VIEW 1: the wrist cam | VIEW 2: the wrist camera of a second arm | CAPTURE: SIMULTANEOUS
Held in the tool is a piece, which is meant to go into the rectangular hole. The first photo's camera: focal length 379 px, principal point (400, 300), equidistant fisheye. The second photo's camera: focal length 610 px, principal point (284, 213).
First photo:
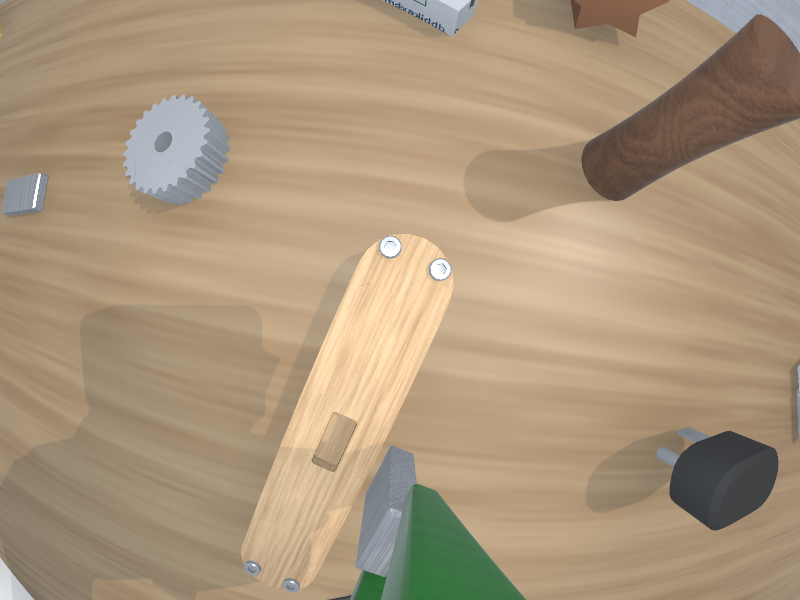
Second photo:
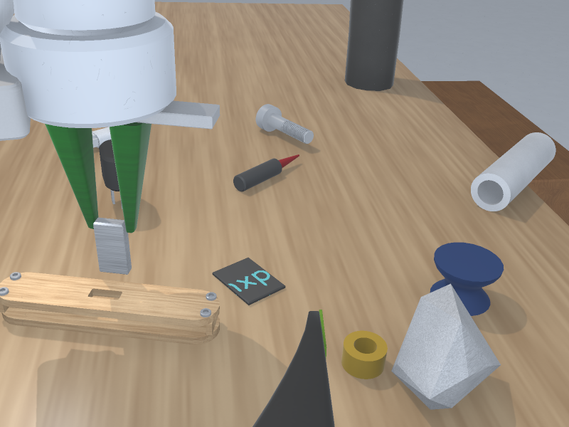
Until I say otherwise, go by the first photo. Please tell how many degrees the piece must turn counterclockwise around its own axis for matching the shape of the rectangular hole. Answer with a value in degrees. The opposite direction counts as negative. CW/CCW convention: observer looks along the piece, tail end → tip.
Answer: 0.7
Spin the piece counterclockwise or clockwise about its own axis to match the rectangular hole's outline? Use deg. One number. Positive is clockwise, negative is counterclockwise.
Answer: -0.7
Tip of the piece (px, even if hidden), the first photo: (389, 473)
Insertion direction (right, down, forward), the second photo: [-0.04, 0.86, 0.51]
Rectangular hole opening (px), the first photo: (333, 442)
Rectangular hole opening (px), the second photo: (105, 294)
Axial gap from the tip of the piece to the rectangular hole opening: 3.5 mm
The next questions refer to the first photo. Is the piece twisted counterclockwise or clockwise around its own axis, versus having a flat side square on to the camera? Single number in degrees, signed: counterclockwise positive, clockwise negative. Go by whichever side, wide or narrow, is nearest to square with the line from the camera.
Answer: -23.2
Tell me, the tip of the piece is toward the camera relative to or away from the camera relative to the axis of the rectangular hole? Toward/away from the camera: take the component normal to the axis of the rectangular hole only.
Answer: Away
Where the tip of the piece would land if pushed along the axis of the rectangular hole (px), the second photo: (116, 276)
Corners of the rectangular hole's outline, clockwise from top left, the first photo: (333, 410), (358, 421), (334, 473), (310, 462)
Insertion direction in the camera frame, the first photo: [-0.01, -0.01, 1.00]
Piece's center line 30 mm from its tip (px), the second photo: (110, 223)
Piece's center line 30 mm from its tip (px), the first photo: (387, 543)
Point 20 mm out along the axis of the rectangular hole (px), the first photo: (319, 477)
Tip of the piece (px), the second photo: (115, 270)
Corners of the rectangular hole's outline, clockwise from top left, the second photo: (92, 288), (122, 291), (118, 299), (87, 296)
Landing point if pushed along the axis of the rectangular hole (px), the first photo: (389, 467)
